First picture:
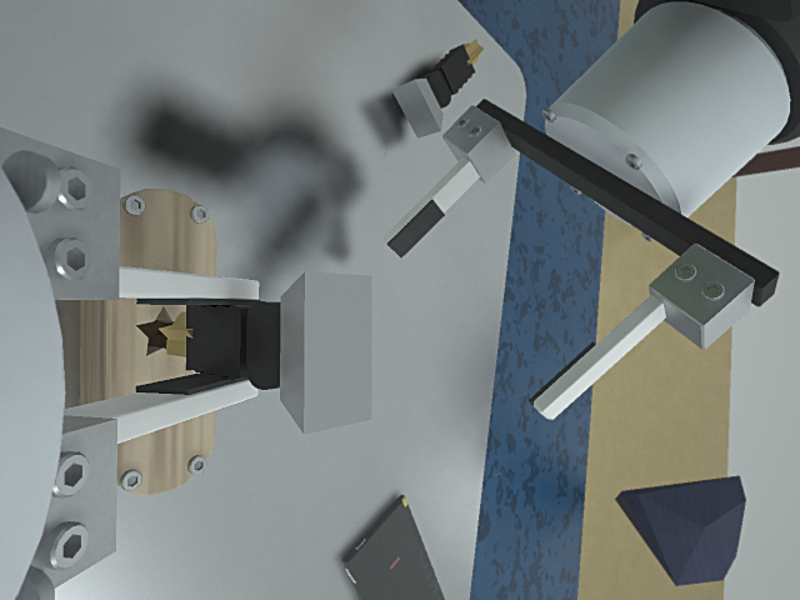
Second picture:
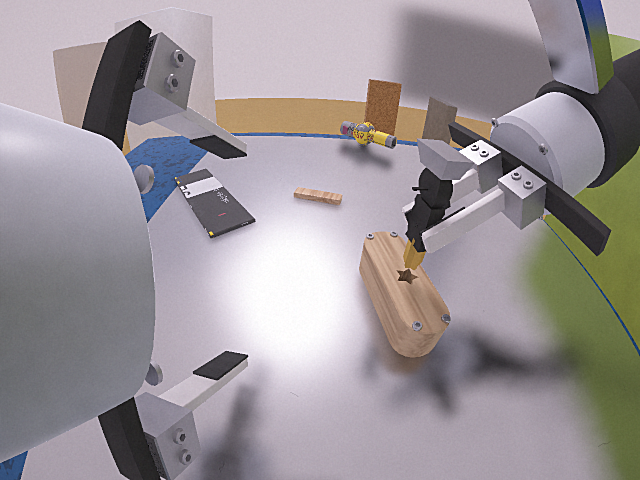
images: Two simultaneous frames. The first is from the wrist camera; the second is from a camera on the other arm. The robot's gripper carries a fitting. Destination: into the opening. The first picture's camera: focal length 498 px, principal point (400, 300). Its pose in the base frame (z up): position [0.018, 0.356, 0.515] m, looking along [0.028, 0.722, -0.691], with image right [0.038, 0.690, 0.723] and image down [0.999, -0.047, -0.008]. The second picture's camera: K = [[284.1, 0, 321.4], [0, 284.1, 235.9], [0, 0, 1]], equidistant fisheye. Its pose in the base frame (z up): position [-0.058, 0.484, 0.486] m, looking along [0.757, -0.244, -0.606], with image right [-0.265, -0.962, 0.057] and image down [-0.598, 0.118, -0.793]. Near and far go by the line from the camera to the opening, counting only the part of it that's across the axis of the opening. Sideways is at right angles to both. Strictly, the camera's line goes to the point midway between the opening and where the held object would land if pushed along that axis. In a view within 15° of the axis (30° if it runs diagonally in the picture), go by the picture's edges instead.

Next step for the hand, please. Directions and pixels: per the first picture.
It's lined up and straight, so slide it straight in.
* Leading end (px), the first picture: (176, 334)
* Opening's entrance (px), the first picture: (163, 333)
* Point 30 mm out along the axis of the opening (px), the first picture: (218, 338)
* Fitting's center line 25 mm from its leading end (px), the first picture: (224, 339)
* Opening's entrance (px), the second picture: (406, 276)
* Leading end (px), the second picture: (410, 265)
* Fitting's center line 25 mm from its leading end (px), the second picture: (423, 226)
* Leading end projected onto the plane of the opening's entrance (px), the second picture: (406, 276)
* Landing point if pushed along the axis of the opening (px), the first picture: (163, 333)
